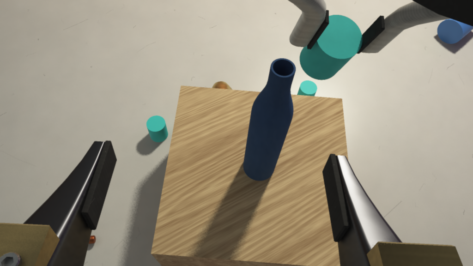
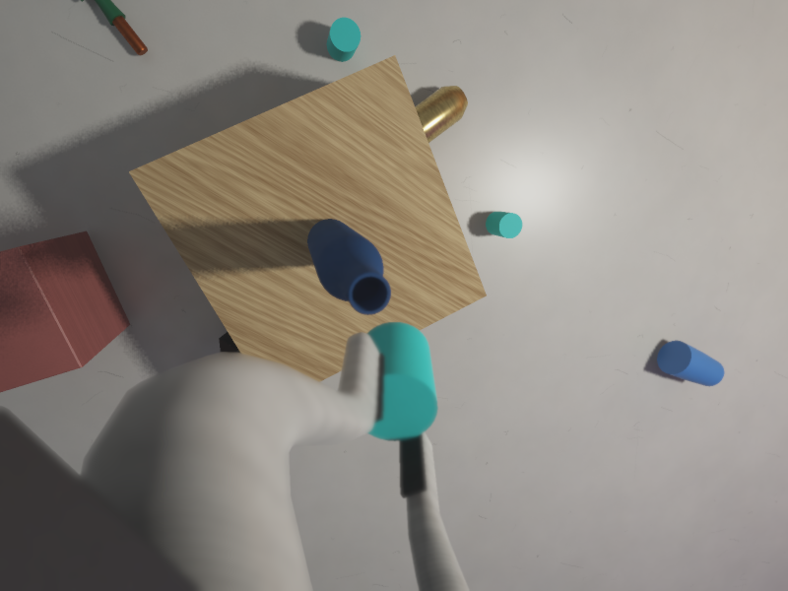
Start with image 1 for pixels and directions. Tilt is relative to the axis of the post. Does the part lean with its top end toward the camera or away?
toward
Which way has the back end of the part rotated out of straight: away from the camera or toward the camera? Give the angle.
Toward the camera, 15°
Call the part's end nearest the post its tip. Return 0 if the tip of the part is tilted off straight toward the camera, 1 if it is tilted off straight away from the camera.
1
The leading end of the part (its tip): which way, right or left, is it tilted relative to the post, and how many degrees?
Left, 9°
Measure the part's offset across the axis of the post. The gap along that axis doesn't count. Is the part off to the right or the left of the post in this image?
The right
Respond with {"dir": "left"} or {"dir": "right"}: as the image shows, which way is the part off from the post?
{"dir": "right"}
